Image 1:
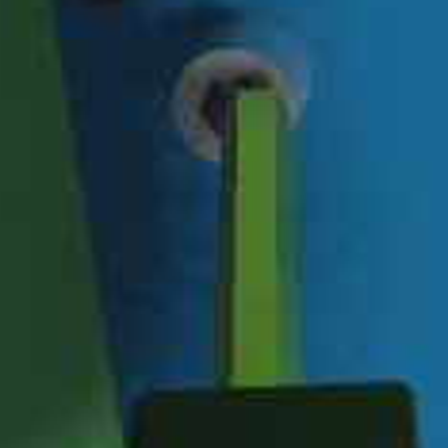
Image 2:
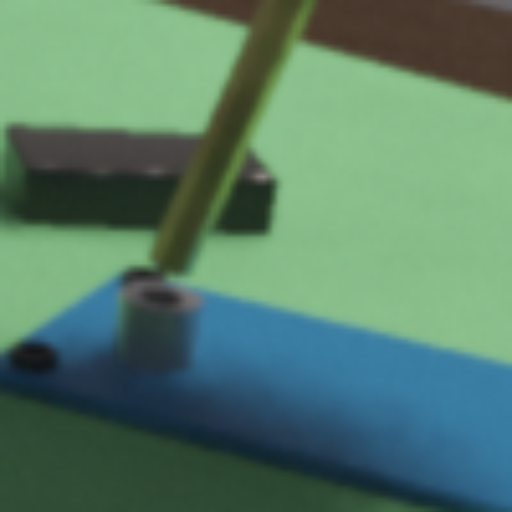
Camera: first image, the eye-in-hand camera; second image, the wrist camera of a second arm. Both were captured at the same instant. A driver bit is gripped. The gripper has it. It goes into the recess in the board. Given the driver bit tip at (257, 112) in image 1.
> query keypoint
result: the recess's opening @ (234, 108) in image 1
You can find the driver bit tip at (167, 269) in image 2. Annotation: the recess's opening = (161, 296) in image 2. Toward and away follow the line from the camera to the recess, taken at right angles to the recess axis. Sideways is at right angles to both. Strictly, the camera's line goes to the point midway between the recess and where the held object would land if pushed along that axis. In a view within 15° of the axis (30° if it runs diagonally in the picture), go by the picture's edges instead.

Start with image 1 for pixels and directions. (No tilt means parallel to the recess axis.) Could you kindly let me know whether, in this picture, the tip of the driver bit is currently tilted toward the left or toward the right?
The tip is tilted toward the left.

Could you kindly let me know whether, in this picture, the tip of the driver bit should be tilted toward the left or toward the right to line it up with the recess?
The tip should be tilted toward the right.

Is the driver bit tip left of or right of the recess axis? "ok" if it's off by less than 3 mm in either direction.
ok

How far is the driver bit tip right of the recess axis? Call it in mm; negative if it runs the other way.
1.9

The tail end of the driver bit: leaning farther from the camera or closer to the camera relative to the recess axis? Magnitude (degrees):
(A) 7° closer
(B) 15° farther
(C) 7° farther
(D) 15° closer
C

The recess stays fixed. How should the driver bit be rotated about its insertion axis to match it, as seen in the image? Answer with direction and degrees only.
counterclockwise 8 degrees

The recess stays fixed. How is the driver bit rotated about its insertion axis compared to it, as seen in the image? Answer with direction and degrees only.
clockwise 8 degrees

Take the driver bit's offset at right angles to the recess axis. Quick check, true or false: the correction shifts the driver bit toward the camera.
False

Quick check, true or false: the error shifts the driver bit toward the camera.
True
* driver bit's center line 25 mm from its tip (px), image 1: (256, 326)
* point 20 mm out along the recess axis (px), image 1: (179, 216)
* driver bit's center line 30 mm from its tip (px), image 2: (268, 44)
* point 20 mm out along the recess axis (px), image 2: (182, 139)
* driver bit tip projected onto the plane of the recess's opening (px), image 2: (165, 289)
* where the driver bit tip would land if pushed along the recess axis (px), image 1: (263, 100)
